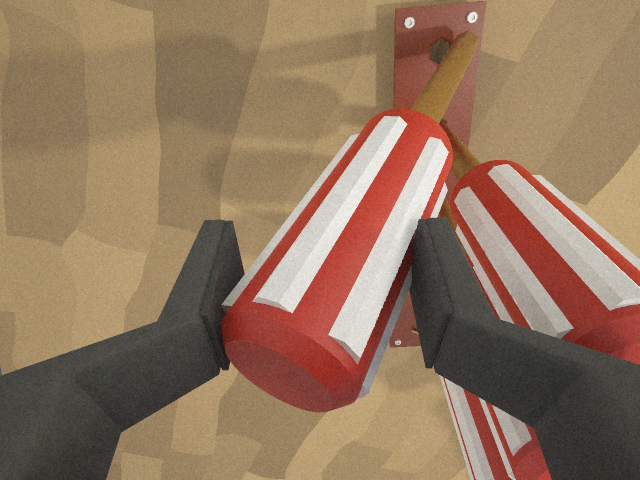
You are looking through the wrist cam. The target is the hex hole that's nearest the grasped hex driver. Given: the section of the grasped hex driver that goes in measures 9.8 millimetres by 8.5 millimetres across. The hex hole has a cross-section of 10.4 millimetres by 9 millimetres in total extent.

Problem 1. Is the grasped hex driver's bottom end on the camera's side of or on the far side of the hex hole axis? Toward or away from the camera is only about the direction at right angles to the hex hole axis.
Far side

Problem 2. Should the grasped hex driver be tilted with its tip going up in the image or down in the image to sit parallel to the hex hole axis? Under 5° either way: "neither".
Down

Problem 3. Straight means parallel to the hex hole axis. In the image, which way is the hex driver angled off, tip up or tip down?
Tip up

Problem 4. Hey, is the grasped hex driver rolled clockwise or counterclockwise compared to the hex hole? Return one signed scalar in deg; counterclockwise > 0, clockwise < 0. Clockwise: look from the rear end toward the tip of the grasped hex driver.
-3

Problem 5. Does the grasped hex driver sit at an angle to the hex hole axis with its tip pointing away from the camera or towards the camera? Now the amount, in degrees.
20° away

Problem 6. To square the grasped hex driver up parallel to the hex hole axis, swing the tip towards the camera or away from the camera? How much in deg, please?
20° towards

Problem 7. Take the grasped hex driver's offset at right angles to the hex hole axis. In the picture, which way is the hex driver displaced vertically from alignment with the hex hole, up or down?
Up

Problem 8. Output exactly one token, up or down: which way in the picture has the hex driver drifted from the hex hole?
up
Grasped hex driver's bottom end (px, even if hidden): (466, 42)
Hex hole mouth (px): (440, 52)
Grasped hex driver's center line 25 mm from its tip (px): (453, 65)
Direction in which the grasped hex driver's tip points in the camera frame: [0.42, -0.66, 0.62]
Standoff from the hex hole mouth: 9 mm
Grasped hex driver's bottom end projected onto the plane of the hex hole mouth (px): (460, 39)
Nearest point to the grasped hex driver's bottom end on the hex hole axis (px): (446, 54)
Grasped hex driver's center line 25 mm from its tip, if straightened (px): (488, 49)
